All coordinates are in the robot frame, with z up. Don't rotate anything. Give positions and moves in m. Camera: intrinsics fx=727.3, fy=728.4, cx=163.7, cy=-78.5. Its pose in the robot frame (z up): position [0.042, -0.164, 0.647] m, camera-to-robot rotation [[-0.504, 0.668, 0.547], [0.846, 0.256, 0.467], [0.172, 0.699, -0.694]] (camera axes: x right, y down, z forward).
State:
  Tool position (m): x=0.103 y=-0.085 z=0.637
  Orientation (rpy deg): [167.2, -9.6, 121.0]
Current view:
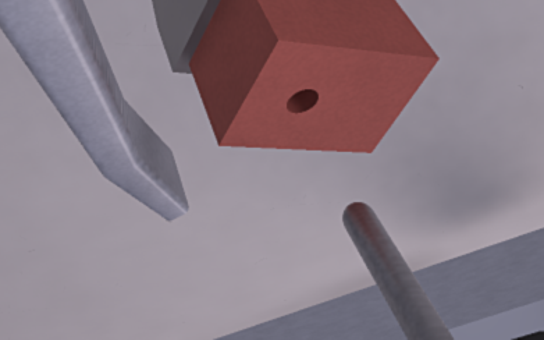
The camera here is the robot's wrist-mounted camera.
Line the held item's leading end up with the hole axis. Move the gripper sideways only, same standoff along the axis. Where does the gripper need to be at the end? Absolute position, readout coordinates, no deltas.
x=0.098 y=-0.091 z=0.636
